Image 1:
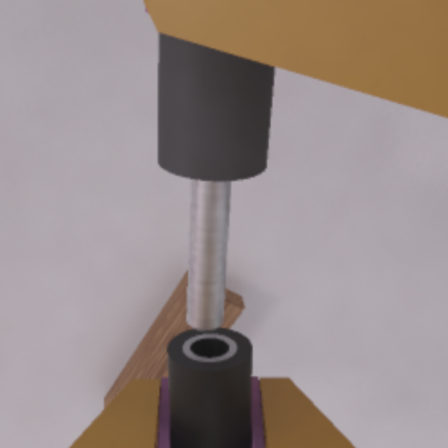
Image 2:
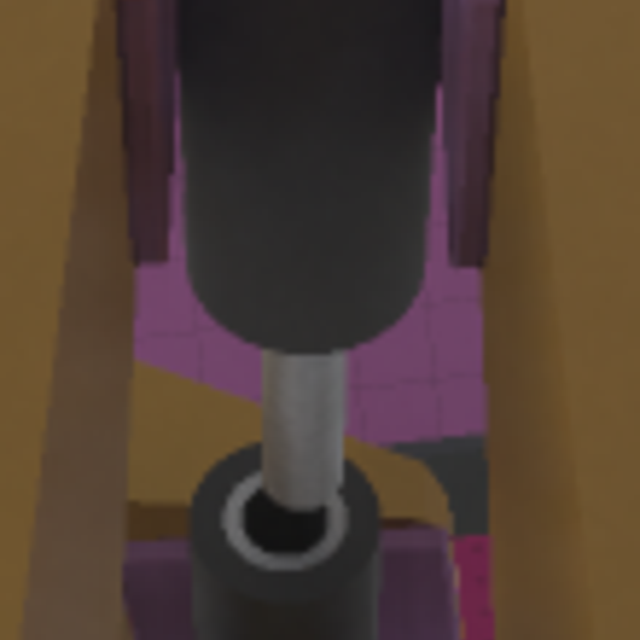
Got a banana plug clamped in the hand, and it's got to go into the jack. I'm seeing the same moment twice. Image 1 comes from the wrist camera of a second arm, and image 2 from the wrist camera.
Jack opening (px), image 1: [209, 347]
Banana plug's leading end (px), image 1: [204, 325]
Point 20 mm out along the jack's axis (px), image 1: [207, 169]
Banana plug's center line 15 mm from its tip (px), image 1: [210, 192]
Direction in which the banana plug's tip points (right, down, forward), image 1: [-0.05, 0.81, 0.58]
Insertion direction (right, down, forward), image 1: [0.01, 0.81, 0.59]
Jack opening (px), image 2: [285, 518]
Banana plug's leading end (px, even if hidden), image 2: [301, 480]
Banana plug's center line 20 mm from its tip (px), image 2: [306, 226]
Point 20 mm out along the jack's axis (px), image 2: [284, 252]
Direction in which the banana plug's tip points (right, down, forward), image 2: [0.01, 0.72, 0.69]
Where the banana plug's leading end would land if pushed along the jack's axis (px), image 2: [301, 509]
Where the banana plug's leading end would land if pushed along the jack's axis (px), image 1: [204, 344]

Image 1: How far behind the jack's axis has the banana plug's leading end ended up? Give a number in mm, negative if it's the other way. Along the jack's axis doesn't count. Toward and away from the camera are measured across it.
0.8

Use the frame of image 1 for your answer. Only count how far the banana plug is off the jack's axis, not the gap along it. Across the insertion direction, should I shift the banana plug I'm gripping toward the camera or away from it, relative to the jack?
I should shift it toward the camera.

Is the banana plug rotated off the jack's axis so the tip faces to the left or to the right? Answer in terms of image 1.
Left

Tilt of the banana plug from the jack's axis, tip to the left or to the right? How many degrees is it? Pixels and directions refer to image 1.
3.1° left

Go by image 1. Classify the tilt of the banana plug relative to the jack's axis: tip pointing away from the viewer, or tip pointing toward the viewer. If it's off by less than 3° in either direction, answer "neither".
neither

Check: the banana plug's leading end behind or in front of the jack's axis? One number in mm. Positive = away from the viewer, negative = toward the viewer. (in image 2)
0.5

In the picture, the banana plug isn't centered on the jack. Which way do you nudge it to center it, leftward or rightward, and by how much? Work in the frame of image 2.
Leftward, 0.8 mm

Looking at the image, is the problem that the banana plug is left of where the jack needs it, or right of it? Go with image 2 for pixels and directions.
It's right of it.
